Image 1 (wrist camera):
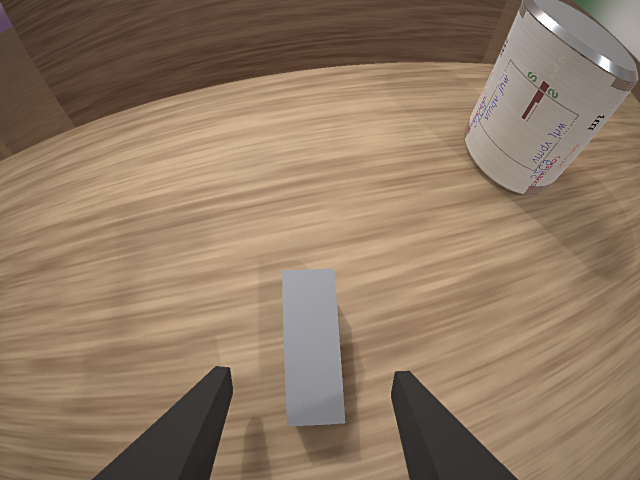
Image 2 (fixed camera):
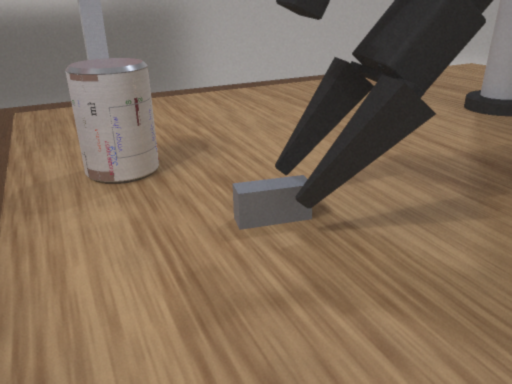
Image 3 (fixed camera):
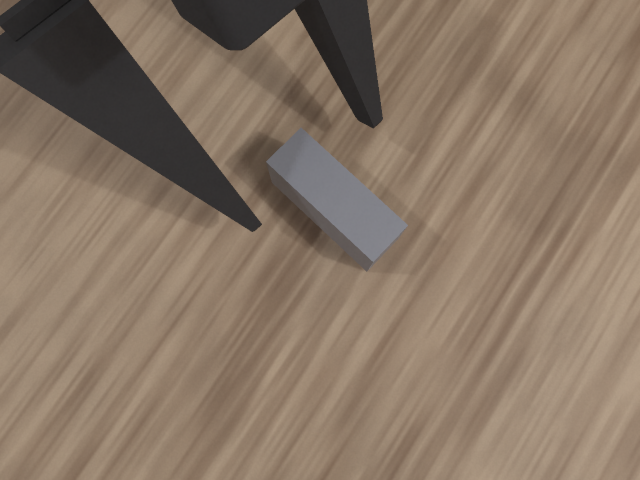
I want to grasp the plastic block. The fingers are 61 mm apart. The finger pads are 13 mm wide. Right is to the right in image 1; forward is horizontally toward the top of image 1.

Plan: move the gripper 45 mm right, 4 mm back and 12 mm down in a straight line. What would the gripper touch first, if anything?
The plastic block
